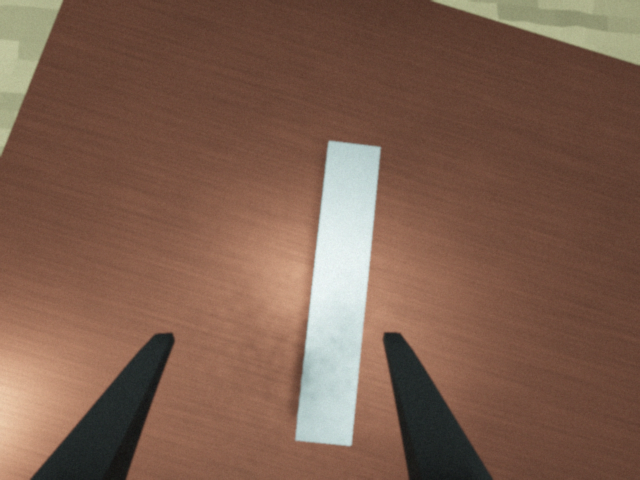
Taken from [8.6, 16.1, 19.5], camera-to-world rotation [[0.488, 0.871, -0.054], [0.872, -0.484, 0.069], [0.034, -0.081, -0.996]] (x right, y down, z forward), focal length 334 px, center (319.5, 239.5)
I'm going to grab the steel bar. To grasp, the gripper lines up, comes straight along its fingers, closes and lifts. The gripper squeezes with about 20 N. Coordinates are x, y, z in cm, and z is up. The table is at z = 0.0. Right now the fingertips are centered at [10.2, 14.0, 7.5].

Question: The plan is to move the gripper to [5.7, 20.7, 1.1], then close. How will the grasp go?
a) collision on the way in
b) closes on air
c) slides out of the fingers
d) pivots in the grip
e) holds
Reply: d

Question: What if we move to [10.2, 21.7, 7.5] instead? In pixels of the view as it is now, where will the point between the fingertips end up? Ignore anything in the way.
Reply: [464, 228]
